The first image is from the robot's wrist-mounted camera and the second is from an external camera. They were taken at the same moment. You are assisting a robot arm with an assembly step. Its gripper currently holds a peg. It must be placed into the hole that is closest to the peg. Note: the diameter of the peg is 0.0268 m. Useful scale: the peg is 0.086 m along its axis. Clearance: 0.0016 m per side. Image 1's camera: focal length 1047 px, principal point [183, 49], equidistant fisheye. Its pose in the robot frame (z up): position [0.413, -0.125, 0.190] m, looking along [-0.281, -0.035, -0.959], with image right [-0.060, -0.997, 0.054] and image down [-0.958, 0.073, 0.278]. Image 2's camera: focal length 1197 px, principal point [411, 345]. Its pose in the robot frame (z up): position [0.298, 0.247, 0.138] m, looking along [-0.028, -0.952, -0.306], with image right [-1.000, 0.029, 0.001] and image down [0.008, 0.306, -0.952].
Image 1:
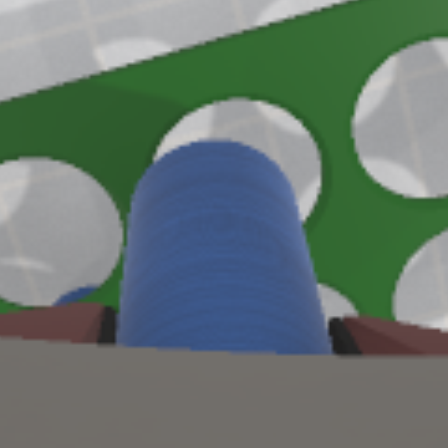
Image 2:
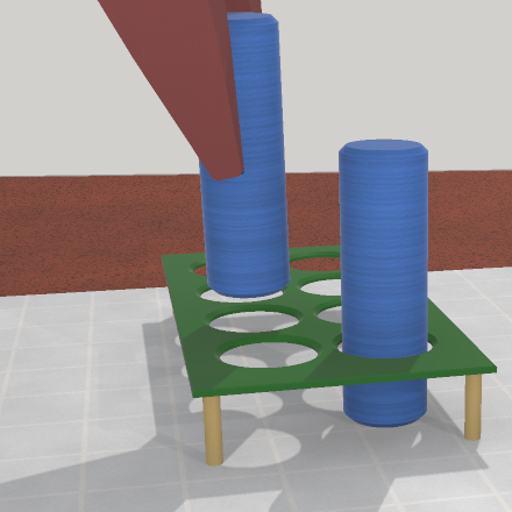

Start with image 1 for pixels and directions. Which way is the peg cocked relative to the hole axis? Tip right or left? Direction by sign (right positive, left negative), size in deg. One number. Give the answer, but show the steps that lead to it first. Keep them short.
Tip at [213, 212]
30 mm back along its center line: [219, 304]
If it were straight, that would be at [231, 305]
The difference has a component of 11.4 px left
At about 7.39 px/mm, that's 11.4 / 7.39 = 1.5 mm
Its tail end leans asin(1.5 / 30) = 3° that way, so its tip points right
Answer: 3
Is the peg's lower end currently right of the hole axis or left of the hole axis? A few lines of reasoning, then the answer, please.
Tip at [213, 212], hole at [237, 183]
Gap along the axis ≈ 11.9 mm
Pushed straight in, it lands at [207, 183]
Its miss has a component of 28.9 px left
Scale that way ≈ 5.81 px/mm
Offset = 28.9 / 5.81 = 5.0 mm
Answer: left
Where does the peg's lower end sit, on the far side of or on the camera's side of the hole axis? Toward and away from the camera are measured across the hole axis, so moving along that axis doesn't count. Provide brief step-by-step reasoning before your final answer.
Image 1: tip at [213, 212], hole at [237, 183]
Image 2: tip at [249, 287], hole at [254, 317]
Let g be the gap along the axis, d the offset away from image 1's camera, and s the offset to the right in image 1
s ≈ -5.0 mm
In image 1 it looks 3.5 mm out along the axis: 0.41 g + 0.91 d + 0.03 s = 3.5
In image 2 it looks 10.0 mm out along the axis: 0.96 g + 0.01 d + 0.28 s = 10.0
Solving: g = 11.9 mm, d = -1.3 mm
Answer: camera's side
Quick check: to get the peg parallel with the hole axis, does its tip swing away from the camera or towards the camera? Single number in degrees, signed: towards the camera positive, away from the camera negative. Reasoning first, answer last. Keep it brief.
If it were straight, the peg would be seen about 26° from end-on
It's seen about 25° from end-on
Its tail end leans 26 - 25 = 1° towards the camera, so its tip points away from the camera
Answer: 1
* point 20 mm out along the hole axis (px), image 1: [250, 235]
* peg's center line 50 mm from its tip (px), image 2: [240, 134]
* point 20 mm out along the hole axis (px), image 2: [251, 259]
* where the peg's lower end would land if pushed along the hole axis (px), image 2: [250, 322]
